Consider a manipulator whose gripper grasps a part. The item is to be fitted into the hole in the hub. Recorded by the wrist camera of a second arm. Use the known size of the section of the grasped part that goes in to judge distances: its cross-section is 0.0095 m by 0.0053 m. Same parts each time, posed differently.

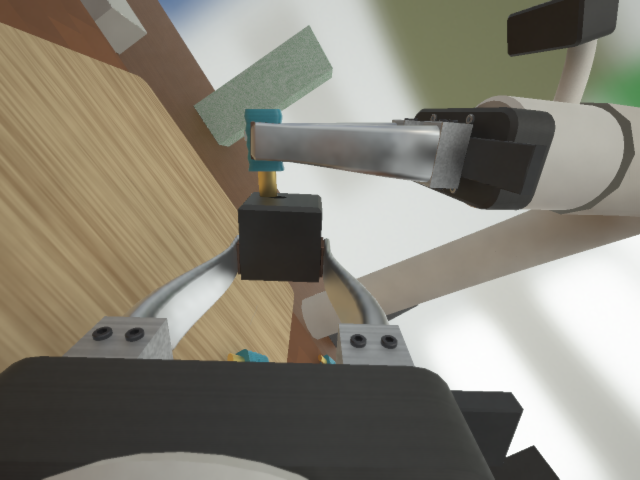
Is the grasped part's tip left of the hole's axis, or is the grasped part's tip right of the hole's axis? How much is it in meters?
Left, 0.0048 m
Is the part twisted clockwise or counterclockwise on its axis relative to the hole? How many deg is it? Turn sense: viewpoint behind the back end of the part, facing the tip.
0°
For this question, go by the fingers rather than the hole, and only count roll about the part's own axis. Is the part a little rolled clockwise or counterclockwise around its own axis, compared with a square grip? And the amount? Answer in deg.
Clockwise, 11°
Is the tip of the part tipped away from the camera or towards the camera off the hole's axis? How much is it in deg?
Towards, 1°
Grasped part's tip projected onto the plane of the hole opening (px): (268, 196)

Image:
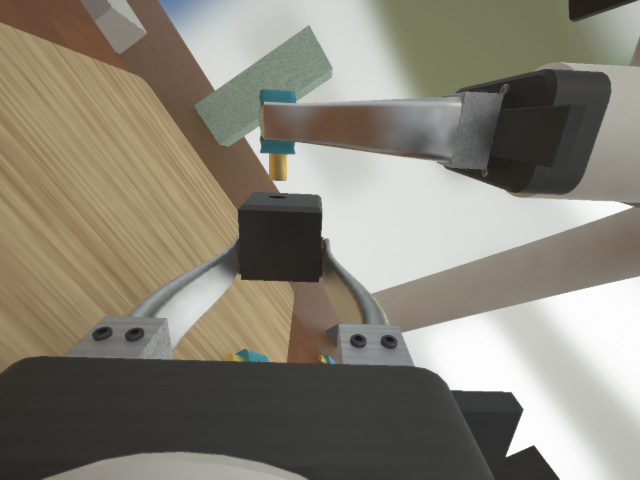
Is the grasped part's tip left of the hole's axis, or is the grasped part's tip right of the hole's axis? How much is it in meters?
Right, 0.0002 m
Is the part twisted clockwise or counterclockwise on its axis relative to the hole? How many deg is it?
Counterclockwise, 3°
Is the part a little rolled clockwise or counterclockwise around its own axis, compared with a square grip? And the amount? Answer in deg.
Counterclockwise, 3°
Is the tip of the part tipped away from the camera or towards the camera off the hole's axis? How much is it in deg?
Towards, 2°
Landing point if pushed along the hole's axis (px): (278, 196)

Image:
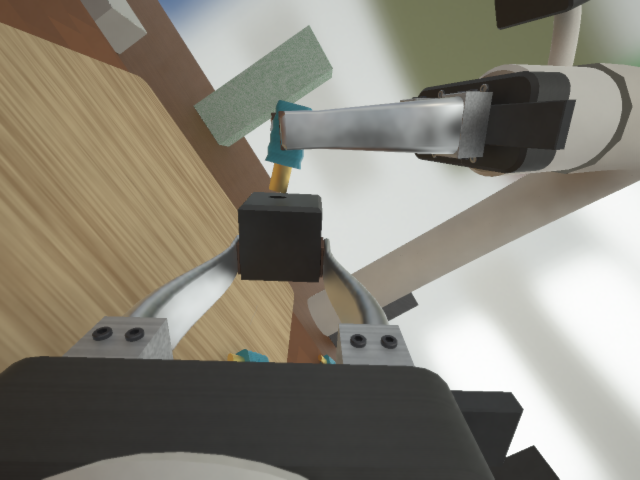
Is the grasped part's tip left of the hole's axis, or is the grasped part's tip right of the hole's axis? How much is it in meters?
0.0000 m
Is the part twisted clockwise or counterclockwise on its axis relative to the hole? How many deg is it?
Clockwise, 5°
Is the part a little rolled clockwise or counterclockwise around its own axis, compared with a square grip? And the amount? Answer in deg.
Clockwise, 23°
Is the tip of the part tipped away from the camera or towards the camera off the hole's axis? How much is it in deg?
Towards, 5°
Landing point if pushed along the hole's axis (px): (277, 198)

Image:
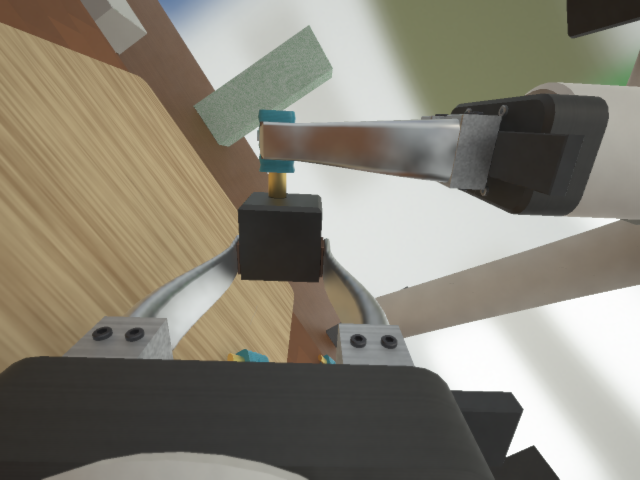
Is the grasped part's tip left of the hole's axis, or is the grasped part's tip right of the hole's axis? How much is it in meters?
0.0000 m
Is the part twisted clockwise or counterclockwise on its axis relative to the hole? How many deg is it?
0°
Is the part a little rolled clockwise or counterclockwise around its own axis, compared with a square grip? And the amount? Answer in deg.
0°
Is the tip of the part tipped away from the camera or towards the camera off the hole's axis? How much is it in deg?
0°
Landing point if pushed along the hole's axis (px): (277, 197)
